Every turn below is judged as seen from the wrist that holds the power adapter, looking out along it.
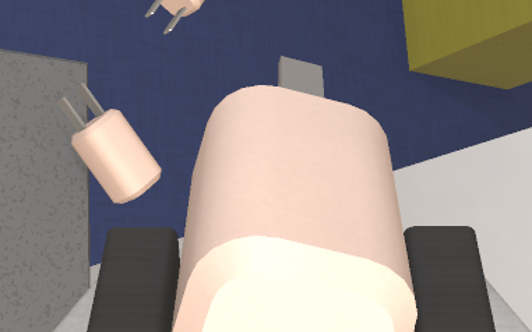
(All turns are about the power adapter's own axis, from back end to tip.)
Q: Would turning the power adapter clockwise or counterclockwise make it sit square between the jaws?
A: counterclockwise
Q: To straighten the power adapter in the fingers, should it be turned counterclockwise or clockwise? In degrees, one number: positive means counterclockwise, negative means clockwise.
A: 17
